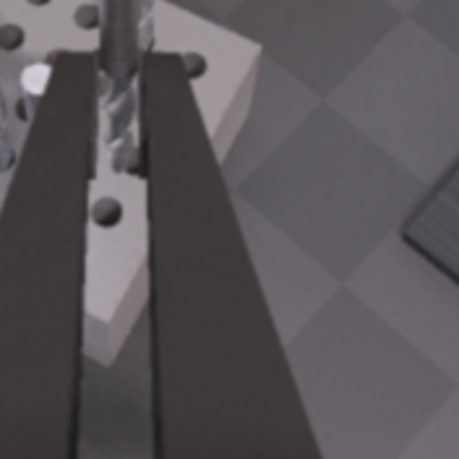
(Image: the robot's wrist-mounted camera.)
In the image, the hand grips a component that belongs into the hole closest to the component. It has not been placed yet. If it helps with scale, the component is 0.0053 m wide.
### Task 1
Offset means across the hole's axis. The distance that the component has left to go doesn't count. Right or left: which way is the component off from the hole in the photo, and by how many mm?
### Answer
Right, 2 mm
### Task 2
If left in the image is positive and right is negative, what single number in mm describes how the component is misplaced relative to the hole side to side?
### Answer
-2 mm
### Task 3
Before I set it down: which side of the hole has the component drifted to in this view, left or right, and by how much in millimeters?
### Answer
Right, 2 millimeters
